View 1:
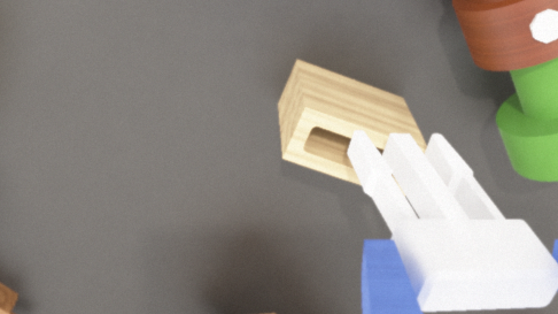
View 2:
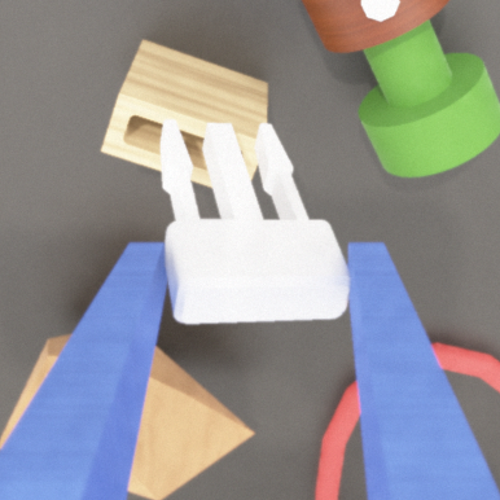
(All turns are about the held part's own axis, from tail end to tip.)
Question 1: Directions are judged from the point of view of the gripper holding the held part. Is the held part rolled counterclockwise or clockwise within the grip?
Clockwise

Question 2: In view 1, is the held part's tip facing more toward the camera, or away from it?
Away

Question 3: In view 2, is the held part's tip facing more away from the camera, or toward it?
Away

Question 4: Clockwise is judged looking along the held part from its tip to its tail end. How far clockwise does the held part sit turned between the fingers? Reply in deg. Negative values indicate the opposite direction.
-12
